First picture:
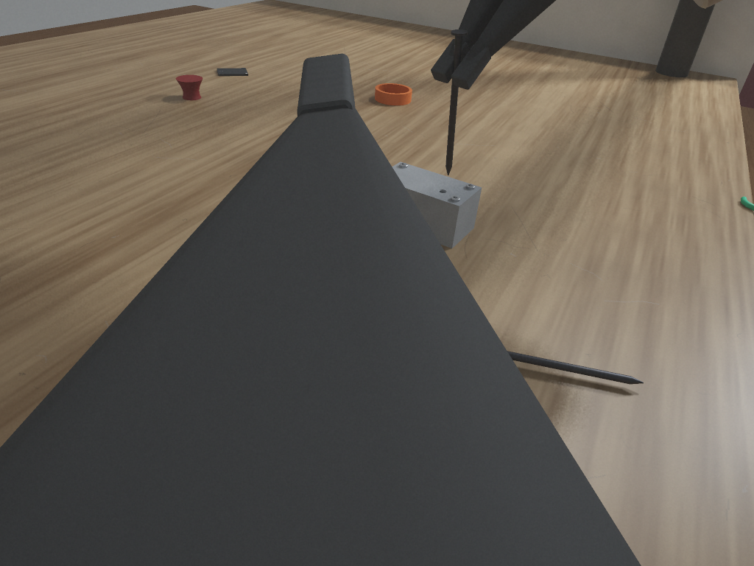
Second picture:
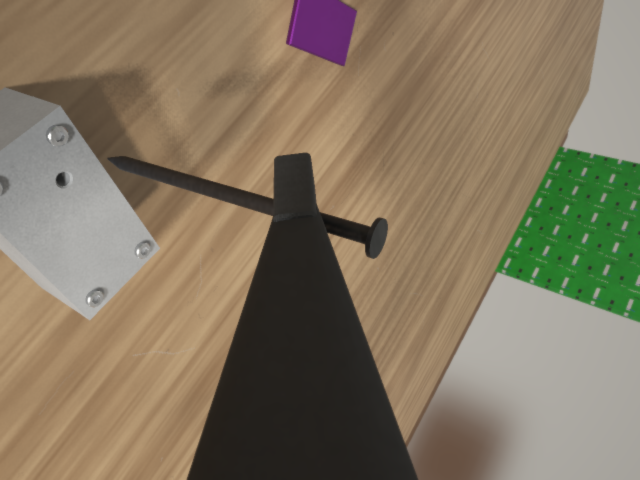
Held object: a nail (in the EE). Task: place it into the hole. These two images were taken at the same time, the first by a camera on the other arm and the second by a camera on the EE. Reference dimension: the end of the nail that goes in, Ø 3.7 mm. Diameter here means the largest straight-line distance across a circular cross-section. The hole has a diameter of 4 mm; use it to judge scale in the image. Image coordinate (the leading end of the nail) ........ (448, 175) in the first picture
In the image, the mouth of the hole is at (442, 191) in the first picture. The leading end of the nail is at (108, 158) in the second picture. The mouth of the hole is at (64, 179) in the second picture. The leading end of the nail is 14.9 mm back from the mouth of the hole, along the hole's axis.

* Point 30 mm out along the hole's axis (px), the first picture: (449, 143)
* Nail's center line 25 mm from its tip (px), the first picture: (451, 134)
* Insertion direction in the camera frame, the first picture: [-0.07, 0.81, 0.58]
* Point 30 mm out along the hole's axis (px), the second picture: (132, 210)
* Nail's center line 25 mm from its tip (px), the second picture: (179, 179)
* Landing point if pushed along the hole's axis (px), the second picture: (75, 145)
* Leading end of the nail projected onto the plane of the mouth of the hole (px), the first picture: (444, 198)
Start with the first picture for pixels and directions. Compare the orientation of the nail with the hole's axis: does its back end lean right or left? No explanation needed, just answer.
Left
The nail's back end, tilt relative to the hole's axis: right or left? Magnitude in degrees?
4 degrees left
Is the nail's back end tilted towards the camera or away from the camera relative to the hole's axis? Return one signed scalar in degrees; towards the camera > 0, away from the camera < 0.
4
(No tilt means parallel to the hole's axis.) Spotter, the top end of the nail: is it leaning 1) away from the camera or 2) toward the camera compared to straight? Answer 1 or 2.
2
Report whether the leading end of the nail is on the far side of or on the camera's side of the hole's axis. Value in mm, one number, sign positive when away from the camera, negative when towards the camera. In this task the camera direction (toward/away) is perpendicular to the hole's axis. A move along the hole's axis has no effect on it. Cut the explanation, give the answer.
-10
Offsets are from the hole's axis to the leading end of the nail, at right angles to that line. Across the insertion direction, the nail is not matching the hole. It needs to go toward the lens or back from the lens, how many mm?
Back from the lens, 10 mm.
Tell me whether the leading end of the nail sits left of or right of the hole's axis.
Right
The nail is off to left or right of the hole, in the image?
Right
